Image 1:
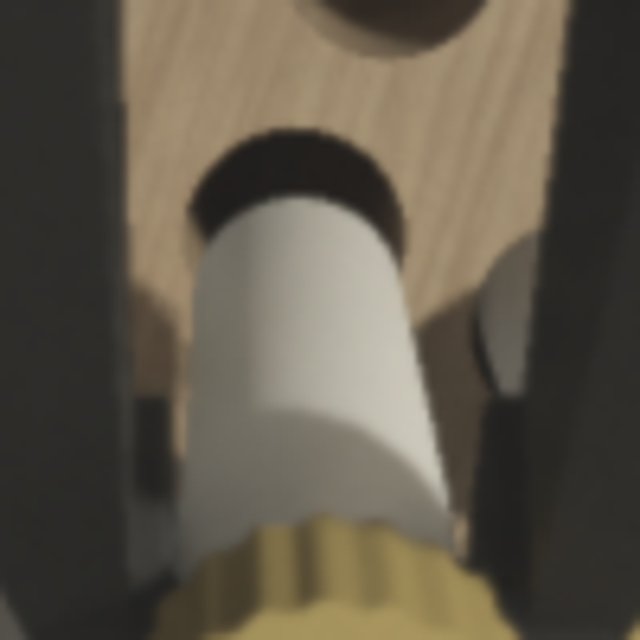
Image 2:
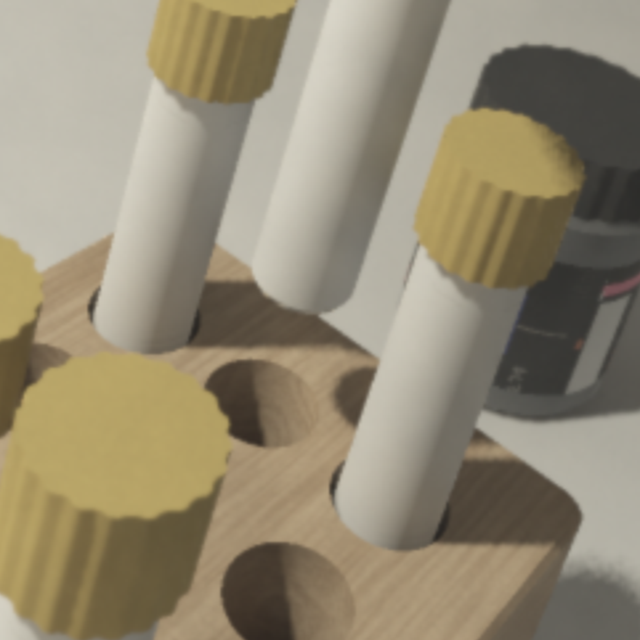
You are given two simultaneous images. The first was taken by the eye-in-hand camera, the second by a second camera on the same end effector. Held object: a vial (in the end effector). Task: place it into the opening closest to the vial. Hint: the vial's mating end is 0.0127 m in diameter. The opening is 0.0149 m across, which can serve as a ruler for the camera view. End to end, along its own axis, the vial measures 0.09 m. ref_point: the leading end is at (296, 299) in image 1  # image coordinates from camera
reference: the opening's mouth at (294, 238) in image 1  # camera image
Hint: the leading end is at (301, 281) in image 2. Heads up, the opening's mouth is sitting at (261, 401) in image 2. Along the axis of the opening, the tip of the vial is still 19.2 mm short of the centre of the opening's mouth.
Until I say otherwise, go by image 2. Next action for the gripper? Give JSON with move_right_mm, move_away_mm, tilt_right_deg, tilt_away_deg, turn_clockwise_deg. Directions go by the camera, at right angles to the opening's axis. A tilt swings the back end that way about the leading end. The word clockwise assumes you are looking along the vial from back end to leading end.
{"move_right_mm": -0.3, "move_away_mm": 0.0, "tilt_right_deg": 0, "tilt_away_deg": 0, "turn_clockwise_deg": 0}
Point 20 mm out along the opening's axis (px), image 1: (301, 302)
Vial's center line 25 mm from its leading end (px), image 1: (304, 394)
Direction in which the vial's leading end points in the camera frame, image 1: [0.01, -0.32, 0.95]
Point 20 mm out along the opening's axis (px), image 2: (301, 274)
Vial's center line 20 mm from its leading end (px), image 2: (344, 144)
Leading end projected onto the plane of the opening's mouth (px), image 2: (263, 402)
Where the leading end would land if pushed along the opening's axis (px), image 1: (290, 238)
